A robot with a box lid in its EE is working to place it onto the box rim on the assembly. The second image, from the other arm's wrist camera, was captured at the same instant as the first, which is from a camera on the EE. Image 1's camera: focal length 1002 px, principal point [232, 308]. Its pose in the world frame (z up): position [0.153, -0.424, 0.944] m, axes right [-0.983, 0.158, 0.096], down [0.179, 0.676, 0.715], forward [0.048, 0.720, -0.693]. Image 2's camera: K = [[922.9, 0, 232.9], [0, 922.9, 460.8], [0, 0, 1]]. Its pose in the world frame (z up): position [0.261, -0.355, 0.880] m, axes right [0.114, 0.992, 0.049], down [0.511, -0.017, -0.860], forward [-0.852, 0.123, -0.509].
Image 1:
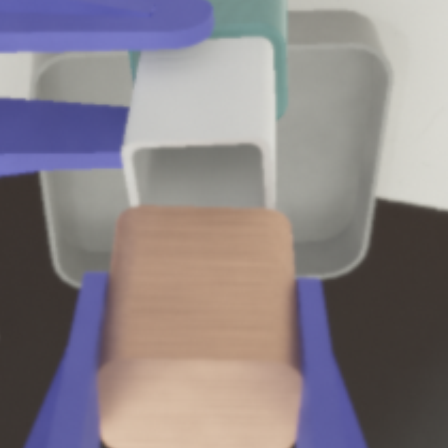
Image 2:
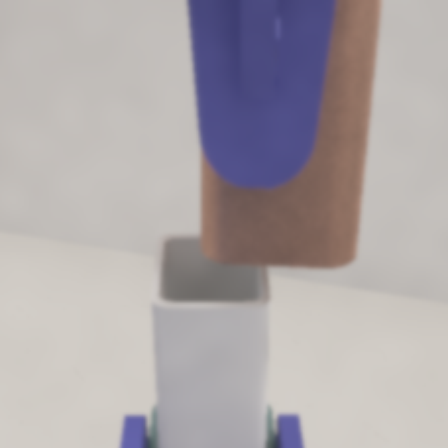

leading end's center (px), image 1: [203, 254]
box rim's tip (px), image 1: [199, 182]
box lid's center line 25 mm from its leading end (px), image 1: [199, 405]
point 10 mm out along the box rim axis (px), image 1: [195, 233]
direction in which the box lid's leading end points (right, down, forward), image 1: [0.00, -0.70, 0.72]
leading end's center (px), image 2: [281, 227]
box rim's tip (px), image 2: [210, 267]
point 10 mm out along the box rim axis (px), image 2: [210, 181]
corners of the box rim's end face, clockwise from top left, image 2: [157, 233], [263, 233], [272, 307], [149, 307]
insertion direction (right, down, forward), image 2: [-0.01, 0.79, 0.61]
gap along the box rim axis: 5 mm
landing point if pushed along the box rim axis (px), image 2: [279, 267]
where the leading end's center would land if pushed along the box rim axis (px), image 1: [205, 230]
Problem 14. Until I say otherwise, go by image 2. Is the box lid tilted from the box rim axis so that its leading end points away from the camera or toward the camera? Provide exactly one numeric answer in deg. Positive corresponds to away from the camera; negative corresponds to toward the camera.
-2
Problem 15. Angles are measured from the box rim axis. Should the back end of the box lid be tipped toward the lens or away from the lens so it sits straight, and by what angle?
Toward the lens, 2°
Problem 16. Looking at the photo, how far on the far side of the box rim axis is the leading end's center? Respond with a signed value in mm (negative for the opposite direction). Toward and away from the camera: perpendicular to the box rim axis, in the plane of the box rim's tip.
0
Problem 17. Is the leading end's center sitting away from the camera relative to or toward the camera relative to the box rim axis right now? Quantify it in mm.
0 mm
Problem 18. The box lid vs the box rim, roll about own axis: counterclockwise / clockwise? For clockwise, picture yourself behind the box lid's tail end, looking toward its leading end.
clockwise
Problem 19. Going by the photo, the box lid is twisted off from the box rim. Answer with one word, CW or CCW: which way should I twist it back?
CCW
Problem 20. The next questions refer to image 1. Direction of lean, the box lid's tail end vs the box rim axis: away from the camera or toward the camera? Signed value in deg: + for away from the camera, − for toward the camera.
0
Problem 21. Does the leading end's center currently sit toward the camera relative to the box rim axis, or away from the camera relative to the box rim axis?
away
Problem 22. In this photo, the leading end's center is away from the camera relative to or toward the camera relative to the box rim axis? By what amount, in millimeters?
away, 8 mm
